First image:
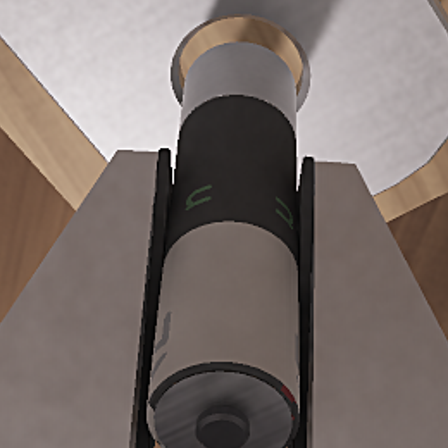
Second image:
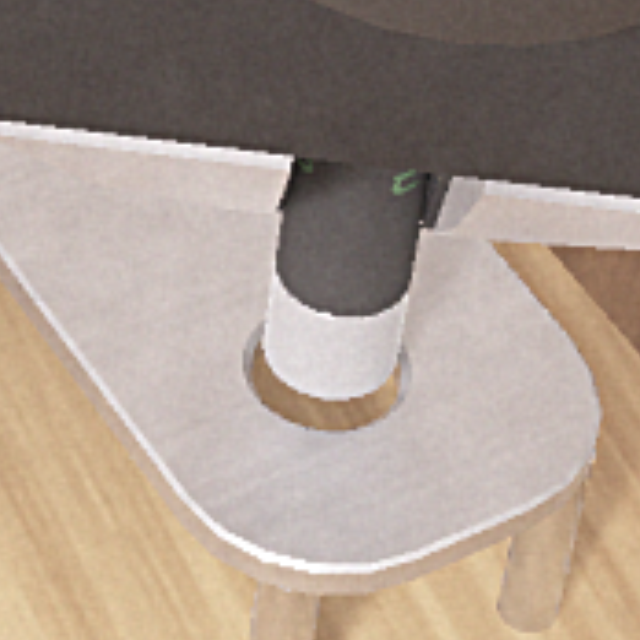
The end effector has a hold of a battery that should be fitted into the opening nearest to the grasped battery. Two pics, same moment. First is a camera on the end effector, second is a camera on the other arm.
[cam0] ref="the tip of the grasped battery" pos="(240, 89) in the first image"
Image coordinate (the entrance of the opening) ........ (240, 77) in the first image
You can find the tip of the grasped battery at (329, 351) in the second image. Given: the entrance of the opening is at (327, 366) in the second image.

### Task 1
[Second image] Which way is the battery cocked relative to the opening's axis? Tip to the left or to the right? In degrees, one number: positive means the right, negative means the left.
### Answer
0
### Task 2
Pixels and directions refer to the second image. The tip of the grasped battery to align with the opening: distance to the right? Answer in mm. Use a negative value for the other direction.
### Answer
0.0
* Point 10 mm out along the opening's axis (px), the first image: (237, 134)
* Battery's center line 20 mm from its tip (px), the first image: (233, 214)
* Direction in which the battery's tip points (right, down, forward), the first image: [0.00, -0.63, 0.78]
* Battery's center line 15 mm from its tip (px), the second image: (351, 219)
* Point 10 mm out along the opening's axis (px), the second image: (341, 280)
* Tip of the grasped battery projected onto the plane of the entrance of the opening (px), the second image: (327, 367)
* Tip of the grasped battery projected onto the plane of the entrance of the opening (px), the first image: (240, 78)
